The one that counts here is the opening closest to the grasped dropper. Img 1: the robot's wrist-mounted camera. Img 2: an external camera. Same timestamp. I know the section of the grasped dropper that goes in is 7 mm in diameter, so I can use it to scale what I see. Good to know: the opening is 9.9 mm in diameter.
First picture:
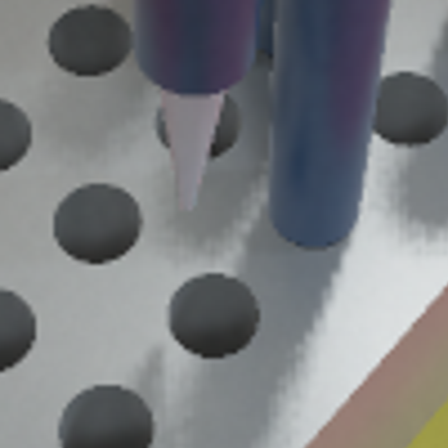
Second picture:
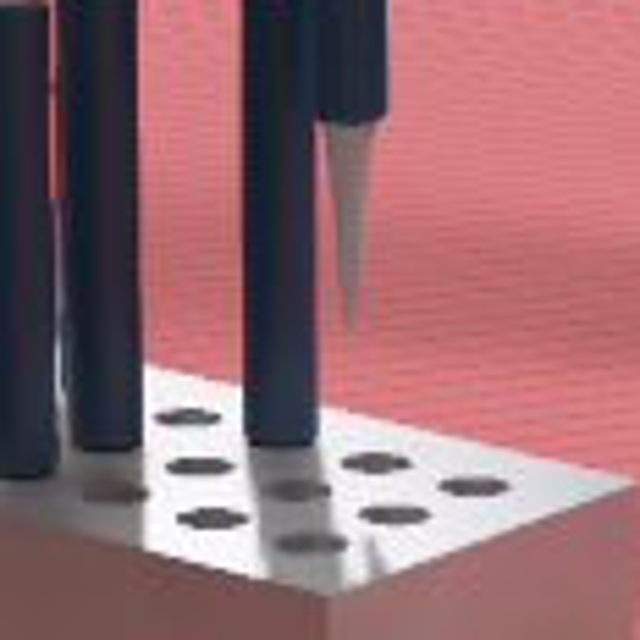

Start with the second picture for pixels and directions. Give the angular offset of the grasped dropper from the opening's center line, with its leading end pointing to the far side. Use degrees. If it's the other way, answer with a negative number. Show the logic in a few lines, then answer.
If it were straight, the grasped dropper would be seen about 75° from end-on
It's seen about 77° from end-on
Its upper end leans 77 - 75 = 2° to the far side, so its leading end points to the near side
=> -2
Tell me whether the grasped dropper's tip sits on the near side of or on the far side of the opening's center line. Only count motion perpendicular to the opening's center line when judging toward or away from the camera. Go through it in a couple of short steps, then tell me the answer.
The second picture: leading end at [350, 331], opening at [376, 463]
The first picture: leading end at [186, 205], opening at [213, 315]
Let g be the gap along the axis, d the offset away from the second picture's camera, and s the offset to the right in the second picture
s ≈ -3.5 mm
In the second picture it looks 17.7 mm out along the axis: 0.96 g + 0.28 d = 17.7
In the first picture it looks -2.4 mm across the axis (right is positive): 1.0 d - 0.04 s = -2.4
Solving: g = 19.2 mm, d = -2.5 mm
=> near side
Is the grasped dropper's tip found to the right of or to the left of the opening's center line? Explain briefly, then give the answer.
Leading end at [350, 331], opening at [376, 463]
Gap along the axis ≈ 19.2 mm
Pushed straight in, it lands at [350, 468]
Its miss has a component of 25.7 px left
Scale that way ≈ 7.37 px/mm
Offset = 25.7 / 7.37 = 3.5 mm
=> left
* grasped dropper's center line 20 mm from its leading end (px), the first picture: [191, 101]
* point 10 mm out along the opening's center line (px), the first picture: [212, 276]
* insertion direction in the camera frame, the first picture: [0.00, 0.49, 0.87]
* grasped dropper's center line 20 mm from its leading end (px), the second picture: [349, 184]
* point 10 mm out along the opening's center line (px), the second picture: [376, 392]
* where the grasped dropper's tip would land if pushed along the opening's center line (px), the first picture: [190, 285]
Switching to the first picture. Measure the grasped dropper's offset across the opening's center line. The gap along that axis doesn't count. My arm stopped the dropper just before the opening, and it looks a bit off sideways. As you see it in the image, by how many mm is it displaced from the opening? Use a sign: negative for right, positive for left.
+2.4 mm
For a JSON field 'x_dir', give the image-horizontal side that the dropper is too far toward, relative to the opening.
left
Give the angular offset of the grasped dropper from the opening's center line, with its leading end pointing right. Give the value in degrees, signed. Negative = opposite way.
-2
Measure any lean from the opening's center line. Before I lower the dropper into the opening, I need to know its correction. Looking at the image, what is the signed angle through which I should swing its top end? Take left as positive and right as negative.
2°
